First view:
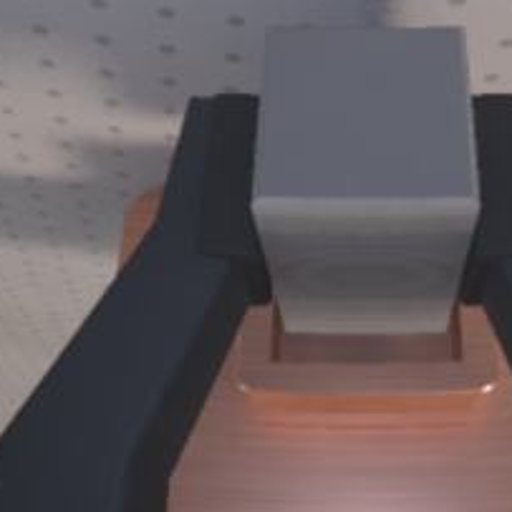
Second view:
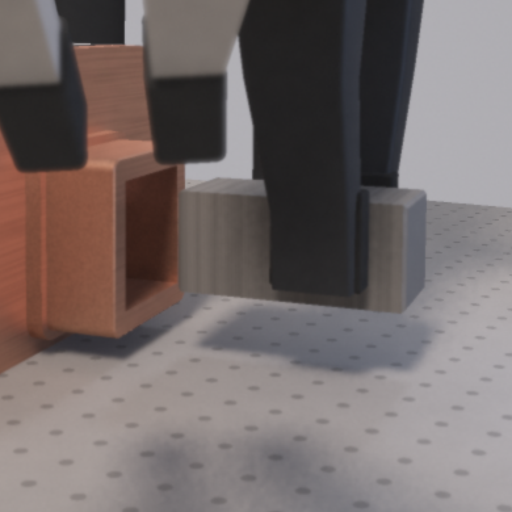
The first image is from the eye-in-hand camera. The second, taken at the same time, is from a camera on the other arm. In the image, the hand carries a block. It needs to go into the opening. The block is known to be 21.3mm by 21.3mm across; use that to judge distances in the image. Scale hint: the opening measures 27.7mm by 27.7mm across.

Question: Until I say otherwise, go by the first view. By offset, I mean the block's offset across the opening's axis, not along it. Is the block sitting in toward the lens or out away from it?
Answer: in
